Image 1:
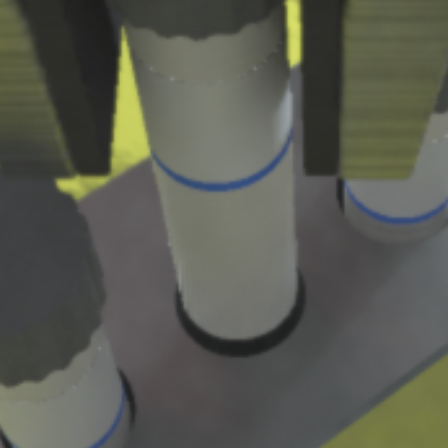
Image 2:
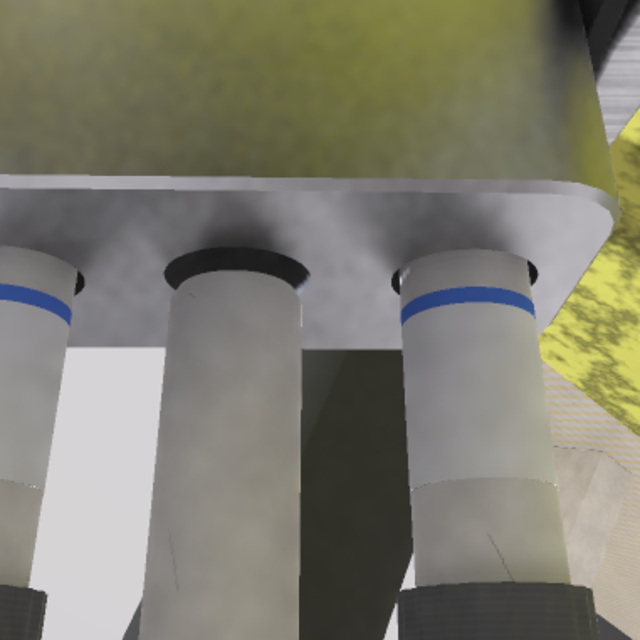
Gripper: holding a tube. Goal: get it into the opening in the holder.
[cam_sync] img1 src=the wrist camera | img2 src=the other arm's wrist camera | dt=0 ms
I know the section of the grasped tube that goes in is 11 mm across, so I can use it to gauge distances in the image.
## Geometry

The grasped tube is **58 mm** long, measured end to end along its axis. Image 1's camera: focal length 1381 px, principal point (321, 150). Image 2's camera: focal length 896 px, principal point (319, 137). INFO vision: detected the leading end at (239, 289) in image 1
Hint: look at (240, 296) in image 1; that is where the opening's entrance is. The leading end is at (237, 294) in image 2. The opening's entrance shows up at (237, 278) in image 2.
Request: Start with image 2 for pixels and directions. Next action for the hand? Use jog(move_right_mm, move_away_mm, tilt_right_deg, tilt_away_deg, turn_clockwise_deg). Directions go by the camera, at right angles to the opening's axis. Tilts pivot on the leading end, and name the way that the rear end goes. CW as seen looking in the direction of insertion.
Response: jog(0.0, 0.0, 0, 0, 0)
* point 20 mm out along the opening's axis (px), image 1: (227, 192)
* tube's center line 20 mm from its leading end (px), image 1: (226, 184)
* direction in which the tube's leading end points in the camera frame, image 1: [0.00, 0.52, 0.86]
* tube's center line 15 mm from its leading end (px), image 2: (227, 480)
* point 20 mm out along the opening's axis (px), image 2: (224, 531)
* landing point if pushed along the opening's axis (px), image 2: (237, 278)
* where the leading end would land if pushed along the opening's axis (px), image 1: (240, 296)
